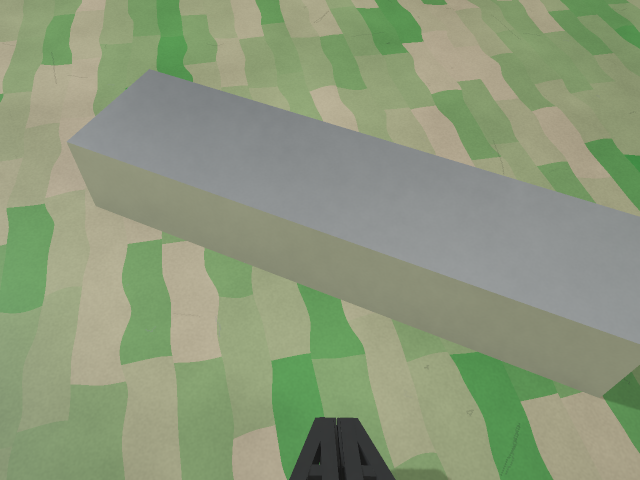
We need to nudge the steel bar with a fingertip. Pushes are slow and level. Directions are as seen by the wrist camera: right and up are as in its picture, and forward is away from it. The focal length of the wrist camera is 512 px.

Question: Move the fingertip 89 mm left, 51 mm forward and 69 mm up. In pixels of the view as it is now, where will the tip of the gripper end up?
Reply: [58, 157]

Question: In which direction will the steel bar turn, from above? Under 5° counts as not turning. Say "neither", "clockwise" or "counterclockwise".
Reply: neither
